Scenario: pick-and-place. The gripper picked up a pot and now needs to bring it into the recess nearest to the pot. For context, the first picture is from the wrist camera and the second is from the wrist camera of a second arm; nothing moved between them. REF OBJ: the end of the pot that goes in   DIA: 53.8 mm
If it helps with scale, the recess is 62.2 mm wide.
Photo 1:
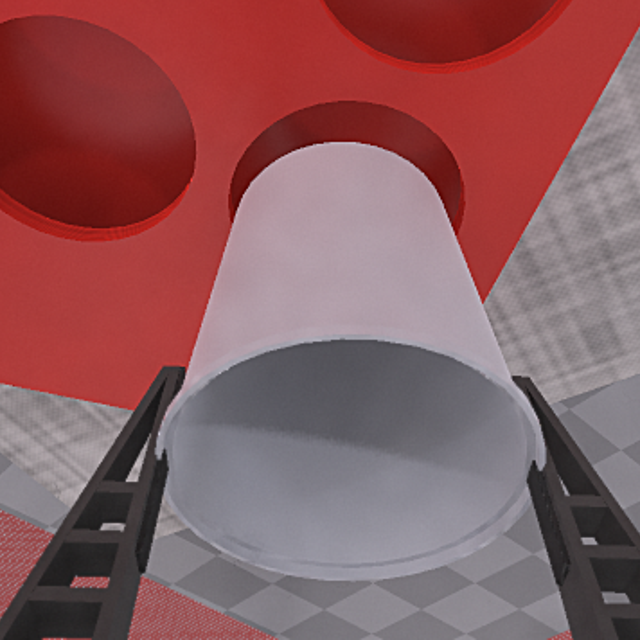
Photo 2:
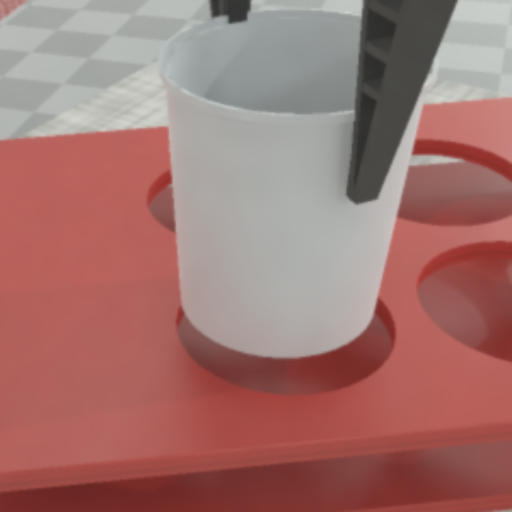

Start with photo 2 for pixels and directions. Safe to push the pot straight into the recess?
Yes. It's lined up and straight, so push it straight in.
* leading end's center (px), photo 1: (340, 236)
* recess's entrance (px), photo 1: (346, 210)
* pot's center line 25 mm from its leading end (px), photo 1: (342, 300)
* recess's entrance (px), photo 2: (284, 322)
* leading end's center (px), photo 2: (276, 296)
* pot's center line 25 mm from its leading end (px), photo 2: (282, 220)
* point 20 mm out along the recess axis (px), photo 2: (289, 264)
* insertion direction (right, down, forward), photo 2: [0.04, 0.78, 0.63]
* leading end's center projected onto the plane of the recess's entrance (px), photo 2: (274, 320)
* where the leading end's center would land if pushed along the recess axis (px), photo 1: (339, 217)
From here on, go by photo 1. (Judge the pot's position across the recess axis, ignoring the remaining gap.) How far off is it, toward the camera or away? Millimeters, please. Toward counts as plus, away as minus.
-2 mm
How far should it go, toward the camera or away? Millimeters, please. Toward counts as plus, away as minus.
+2 mm
